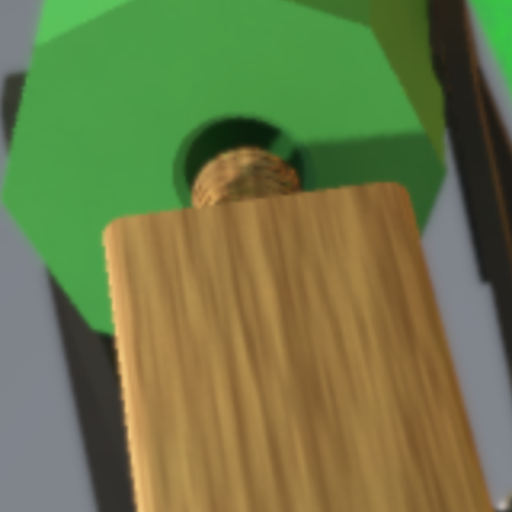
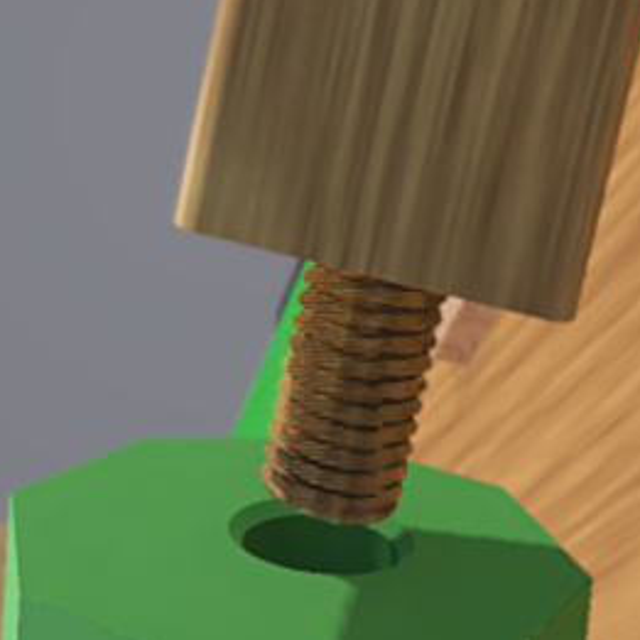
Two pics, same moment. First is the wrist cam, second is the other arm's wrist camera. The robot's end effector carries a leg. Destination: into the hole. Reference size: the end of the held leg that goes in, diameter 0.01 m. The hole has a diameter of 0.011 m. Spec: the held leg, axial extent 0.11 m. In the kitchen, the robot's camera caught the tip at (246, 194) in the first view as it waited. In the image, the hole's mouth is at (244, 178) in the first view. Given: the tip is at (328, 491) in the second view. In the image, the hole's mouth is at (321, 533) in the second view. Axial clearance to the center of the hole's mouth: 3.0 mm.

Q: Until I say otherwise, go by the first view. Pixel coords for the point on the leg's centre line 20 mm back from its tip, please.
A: (272, 330)
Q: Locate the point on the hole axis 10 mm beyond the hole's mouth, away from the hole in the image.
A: (240, 239)
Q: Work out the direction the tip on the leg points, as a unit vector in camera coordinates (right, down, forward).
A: [-0.18, -0.74, 0.65]
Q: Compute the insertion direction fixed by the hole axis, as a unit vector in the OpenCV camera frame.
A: [-0.04, -0.72, 0.70]
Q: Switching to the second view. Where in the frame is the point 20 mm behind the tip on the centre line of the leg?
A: (390, 216)
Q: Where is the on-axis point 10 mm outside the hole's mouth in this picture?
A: (332, 393)
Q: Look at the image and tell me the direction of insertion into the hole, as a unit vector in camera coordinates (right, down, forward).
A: [-0.07, 0.99, 0.10]
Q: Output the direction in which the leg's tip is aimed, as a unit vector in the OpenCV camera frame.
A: [-0.19, 0.96, 0.18]
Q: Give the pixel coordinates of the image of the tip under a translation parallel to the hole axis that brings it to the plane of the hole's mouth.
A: (325, 533)
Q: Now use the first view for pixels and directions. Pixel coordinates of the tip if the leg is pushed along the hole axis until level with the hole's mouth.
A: (247, 177)
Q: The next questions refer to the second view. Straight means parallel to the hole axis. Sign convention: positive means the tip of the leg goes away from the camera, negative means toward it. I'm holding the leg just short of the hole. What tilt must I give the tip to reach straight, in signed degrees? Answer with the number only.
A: -4
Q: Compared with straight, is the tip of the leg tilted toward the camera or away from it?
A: The tip is tilted 4° away from the camera.
